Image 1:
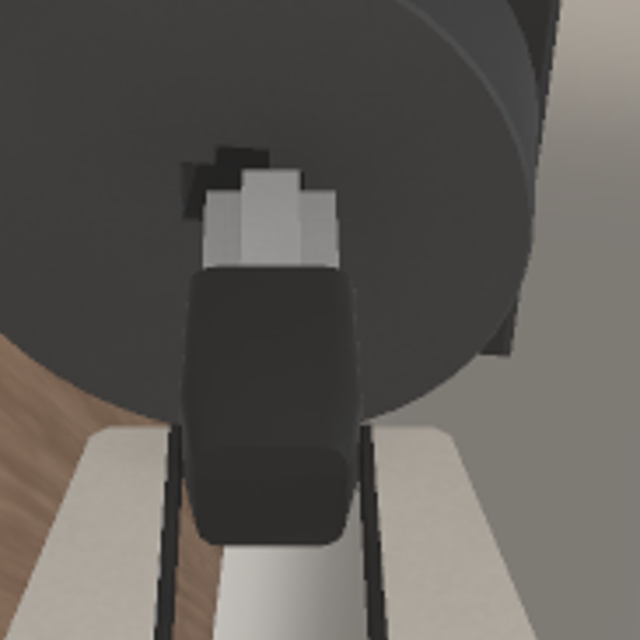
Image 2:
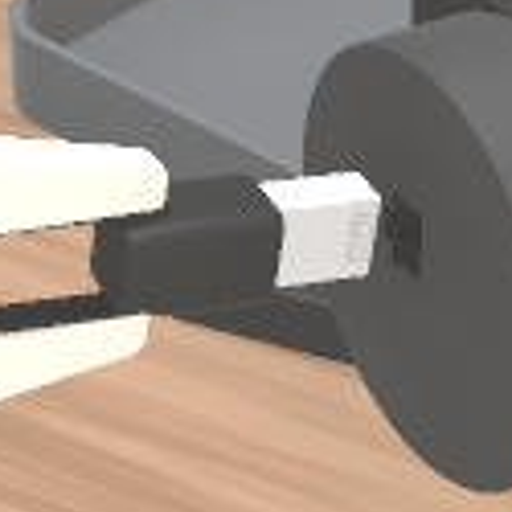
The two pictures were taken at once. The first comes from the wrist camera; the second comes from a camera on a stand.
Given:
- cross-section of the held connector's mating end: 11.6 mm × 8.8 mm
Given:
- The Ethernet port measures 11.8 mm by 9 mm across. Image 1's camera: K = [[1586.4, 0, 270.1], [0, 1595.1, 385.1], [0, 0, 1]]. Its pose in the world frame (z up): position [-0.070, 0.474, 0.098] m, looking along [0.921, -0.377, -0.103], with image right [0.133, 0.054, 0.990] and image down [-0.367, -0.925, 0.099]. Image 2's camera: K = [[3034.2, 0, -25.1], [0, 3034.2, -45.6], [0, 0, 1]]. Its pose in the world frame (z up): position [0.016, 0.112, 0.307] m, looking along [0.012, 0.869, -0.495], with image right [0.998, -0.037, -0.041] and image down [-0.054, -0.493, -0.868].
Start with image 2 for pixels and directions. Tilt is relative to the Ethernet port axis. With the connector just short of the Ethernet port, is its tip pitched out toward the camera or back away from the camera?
Back away from the camera
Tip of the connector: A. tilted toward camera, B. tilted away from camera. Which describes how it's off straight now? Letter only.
B
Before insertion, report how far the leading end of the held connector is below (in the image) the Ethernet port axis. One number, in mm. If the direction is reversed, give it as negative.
-3.9
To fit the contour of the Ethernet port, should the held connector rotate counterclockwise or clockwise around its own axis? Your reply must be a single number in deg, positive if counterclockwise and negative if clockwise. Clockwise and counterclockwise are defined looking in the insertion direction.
-0.2
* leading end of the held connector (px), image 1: (270, 220)
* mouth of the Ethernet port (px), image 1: (242, 196)
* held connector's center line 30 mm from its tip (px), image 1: (270, 444)
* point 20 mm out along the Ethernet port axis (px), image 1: (205, 338)
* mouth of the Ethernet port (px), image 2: (406, 241)
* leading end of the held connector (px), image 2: (363, 223)
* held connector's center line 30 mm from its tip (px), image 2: (152, 250)
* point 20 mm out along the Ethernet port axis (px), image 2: (271, 283)
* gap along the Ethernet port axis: 5.4 mm
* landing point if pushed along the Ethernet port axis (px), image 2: (400, 211)
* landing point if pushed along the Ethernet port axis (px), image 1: (278, 184)
